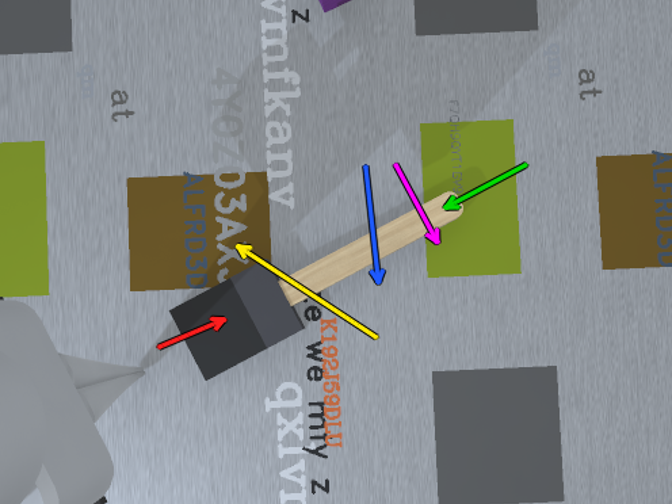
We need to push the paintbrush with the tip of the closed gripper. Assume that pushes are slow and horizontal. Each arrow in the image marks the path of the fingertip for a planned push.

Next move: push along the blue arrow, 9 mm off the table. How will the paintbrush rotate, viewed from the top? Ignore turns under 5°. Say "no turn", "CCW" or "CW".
CW
